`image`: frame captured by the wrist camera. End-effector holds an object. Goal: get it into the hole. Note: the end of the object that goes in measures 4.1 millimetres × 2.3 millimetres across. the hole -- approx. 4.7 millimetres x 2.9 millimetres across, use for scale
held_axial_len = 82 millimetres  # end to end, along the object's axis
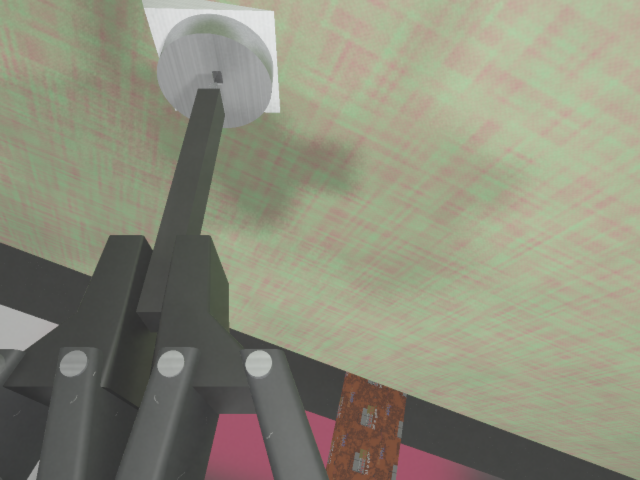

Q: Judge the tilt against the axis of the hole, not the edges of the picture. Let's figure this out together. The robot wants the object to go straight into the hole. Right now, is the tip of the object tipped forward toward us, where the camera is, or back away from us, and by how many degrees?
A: Back away from us, 2 degrees.
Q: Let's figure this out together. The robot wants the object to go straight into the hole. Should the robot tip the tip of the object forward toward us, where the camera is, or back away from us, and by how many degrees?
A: Forward toward us, 2 degrees.
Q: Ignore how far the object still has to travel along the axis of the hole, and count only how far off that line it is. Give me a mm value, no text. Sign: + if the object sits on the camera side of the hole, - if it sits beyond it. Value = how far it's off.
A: -1.2
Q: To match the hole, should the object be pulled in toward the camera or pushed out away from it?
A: Pulled in
